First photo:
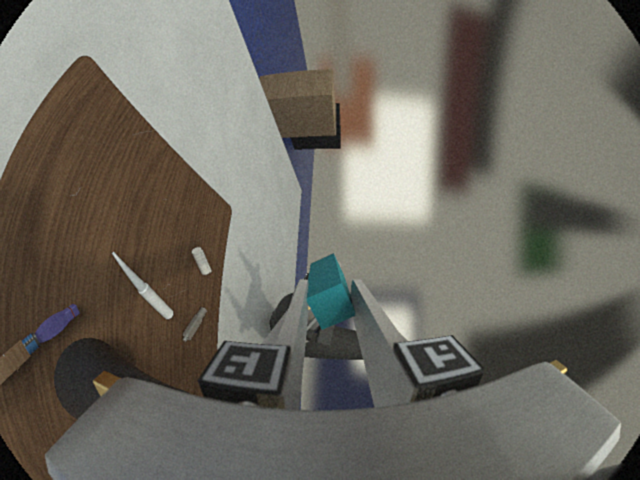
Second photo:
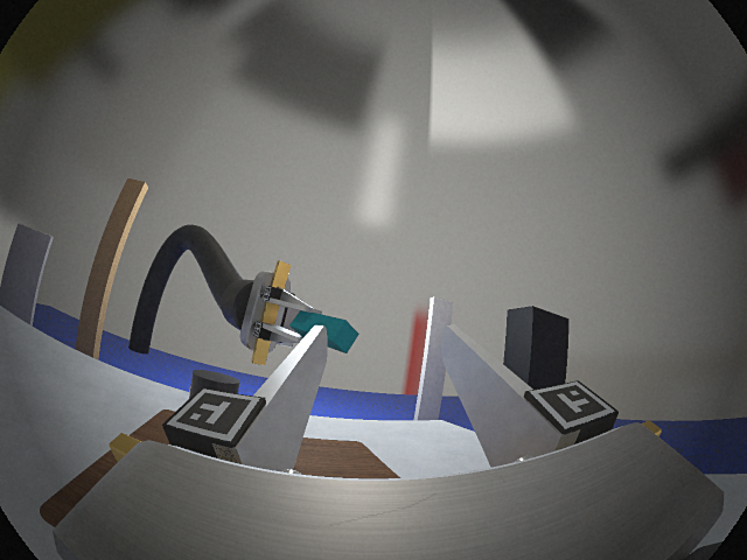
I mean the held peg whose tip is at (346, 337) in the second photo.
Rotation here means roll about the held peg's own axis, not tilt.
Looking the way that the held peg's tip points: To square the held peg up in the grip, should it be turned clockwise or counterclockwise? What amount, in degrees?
25° clockwise

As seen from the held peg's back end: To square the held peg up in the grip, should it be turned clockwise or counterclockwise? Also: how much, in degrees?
25° clockwise

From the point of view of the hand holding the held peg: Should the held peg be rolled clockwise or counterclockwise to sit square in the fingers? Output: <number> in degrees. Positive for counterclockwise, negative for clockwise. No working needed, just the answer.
-25

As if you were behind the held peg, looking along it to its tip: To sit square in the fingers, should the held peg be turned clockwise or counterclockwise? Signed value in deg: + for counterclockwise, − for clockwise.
-25
